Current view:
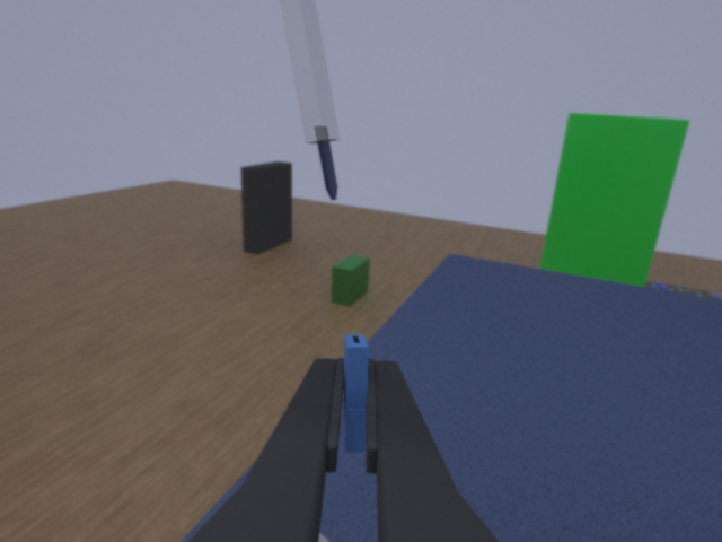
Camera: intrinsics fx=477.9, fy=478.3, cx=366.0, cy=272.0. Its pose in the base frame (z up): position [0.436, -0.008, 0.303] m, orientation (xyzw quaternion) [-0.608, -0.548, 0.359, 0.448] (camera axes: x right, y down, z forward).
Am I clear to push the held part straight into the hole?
Not yet. Tilt the held part's rear end 11 degrees right, pivoting on its leading end. Twist it 28 degrees counterclockwise, as seen from its rear end. Move the held part 5 mm right and 6 mm towards the camera. Then guide it straight in.
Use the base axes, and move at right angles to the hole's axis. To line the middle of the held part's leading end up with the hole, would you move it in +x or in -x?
+x
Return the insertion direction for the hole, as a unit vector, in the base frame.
[0.19, 0.00, -0.98]
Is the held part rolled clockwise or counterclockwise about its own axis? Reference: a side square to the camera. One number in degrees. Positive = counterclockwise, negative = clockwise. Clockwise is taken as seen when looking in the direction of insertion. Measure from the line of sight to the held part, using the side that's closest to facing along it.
-25
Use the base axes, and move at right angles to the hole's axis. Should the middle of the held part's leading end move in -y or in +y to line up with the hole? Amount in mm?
+y, 5 mm
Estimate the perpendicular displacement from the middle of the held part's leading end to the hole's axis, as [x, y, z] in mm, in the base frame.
[6.4, 4.6, 1.2]
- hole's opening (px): (356,339)
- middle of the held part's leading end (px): (334,200)
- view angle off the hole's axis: 73 degrees
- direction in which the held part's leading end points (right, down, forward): [0.17, 0.97, 0.18]
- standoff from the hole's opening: 29 mm
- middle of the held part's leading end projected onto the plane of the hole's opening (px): (331,331)
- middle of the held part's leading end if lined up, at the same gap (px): (359,201)
